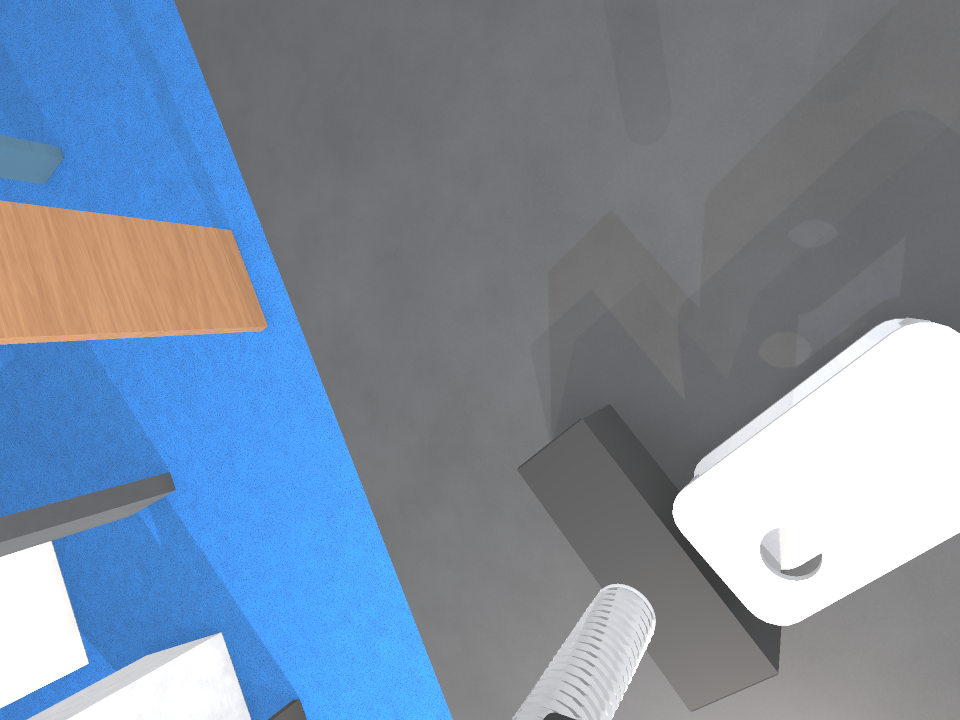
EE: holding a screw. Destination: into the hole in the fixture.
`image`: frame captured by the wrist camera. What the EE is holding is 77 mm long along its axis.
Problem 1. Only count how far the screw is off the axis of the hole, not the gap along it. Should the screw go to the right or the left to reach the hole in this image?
The right
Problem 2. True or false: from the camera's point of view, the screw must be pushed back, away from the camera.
False
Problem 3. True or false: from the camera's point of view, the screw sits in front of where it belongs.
False
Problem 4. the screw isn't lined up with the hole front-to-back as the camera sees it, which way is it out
back, away from the camera
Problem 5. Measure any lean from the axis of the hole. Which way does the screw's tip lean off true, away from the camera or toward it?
Toward
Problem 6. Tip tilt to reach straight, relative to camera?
5° away from the camera.
